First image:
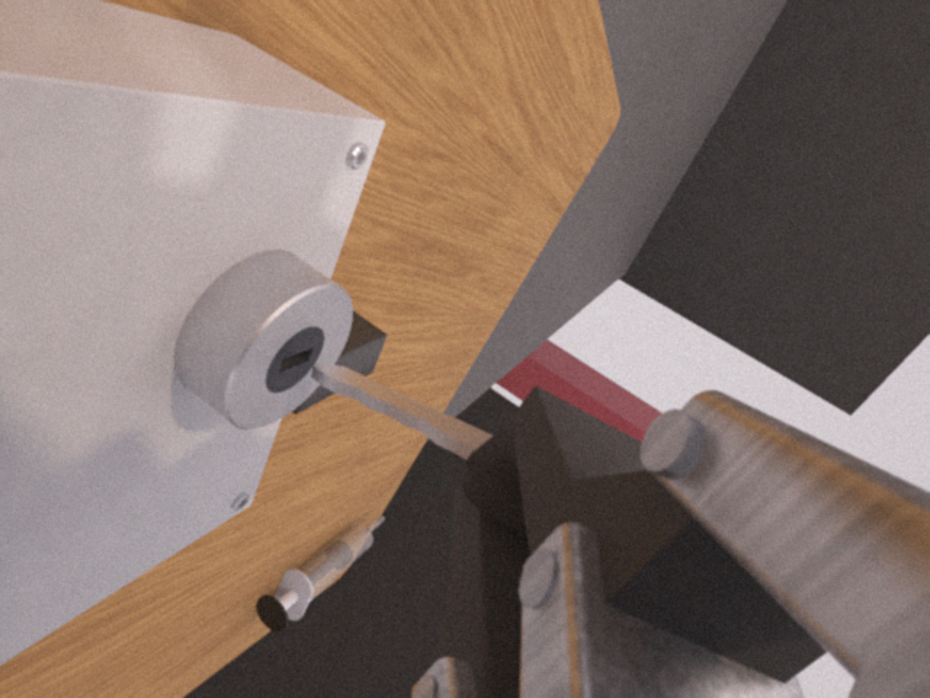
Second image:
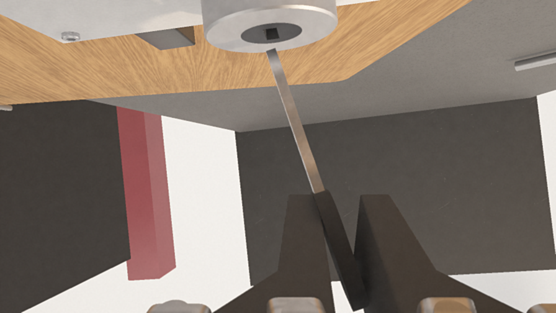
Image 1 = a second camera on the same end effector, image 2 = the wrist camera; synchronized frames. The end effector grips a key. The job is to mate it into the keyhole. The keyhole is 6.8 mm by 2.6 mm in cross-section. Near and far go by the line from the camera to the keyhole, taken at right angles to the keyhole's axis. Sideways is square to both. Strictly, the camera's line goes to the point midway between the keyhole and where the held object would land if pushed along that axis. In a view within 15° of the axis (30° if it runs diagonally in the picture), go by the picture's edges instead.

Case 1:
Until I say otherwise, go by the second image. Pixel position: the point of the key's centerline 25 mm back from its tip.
(311, 168)
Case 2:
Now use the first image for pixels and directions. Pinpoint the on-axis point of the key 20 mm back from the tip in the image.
(424, 421)
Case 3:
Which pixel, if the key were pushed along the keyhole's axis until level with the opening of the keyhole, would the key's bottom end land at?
(302, 360)
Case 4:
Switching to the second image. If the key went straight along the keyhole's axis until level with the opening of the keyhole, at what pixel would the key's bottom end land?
(269, 36)
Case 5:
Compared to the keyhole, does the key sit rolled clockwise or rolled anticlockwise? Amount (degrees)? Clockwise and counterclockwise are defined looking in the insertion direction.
3° clockwise
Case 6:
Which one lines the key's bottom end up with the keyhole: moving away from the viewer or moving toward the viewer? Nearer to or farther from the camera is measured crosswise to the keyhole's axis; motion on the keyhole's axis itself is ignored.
Toward
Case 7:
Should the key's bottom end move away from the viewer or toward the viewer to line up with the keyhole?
Toward
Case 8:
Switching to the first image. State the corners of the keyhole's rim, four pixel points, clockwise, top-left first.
(282, 358), (313, 347), (308, 360), (277, 373)
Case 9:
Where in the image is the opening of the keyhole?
(296, 359)
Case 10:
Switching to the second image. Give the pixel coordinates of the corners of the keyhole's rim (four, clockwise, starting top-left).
(262, 29), (276, 27), (279, 38), (266, 39)
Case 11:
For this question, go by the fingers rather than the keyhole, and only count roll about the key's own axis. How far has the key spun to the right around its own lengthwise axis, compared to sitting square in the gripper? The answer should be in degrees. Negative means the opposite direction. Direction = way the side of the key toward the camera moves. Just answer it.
-2
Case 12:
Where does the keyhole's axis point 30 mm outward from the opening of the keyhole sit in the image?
(287, 186)
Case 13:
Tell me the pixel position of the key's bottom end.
(270, 50)
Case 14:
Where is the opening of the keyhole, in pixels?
(271, 33)
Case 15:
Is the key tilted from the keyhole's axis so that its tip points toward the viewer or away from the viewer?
Away
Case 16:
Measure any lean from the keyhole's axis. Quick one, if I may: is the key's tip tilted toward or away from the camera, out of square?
Away
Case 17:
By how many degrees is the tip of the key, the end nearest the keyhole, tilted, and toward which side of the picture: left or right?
13° to the left
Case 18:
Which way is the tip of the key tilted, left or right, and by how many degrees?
Left, 13 degrees
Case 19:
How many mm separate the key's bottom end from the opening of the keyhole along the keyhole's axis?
2.8 mm
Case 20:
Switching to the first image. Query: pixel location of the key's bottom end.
(316, 370)
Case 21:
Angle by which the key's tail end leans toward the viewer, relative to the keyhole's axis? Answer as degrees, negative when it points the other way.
9
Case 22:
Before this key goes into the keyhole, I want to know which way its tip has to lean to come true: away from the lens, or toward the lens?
Toward the lens
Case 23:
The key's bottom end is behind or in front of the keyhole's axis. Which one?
Behind
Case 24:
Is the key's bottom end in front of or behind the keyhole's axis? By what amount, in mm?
1.7 mm behind
